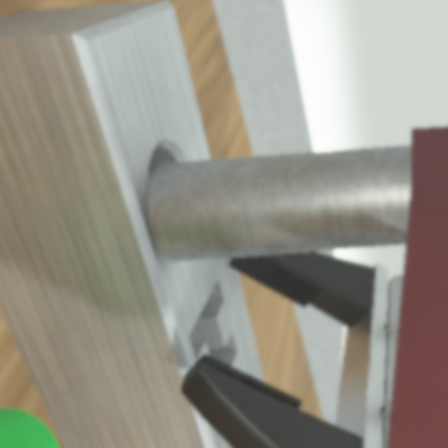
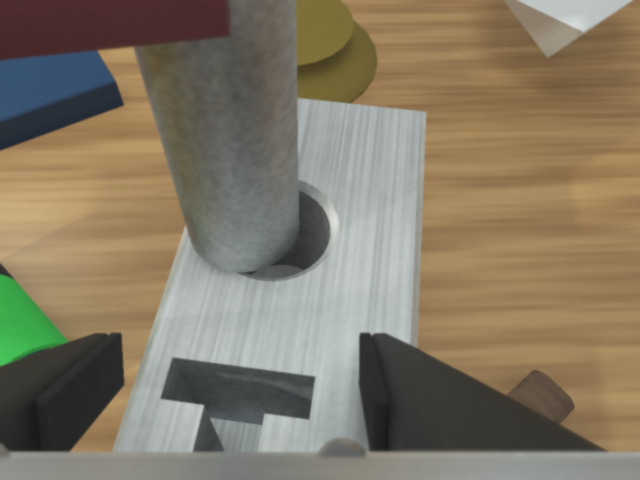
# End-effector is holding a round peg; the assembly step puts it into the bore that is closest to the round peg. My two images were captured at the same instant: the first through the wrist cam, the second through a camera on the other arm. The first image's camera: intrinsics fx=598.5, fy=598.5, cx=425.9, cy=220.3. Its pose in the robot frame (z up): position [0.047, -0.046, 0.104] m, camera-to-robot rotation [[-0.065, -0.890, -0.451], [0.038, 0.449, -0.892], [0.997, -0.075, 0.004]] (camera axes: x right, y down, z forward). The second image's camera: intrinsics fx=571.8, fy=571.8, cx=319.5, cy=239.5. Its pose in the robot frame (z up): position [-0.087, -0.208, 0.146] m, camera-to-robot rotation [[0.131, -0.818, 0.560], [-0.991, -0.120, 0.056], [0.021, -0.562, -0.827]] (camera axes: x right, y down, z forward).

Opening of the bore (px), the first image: [173, 195]
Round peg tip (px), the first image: [171, 212]
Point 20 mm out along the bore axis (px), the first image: [250, 190]
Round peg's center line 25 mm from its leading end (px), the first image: [270, 205]
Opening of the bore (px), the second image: [274, 225]
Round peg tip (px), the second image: [244, 225]
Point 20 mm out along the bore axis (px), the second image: [269, 166]
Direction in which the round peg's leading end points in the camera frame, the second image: [-0.02, 0.56, 0.83]
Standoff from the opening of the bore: 1.1 mm
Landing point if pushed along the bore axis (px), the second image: [244, 228]
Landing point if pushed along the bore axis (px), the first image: [166, 212]
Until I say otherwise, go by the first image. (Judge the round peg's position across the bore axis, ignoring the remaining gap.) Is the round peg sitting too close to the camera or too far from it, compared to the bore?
Too close
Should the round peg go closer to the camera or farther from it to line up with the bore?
Farther
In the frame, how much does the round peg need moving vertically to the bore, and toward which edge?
4.2 mm, toward the top edge
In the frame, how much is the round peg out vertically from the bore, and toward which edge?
4.2 mm, toward the bottom edge
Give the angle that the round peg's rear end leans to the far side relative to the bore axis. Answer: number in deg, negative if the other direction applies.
0
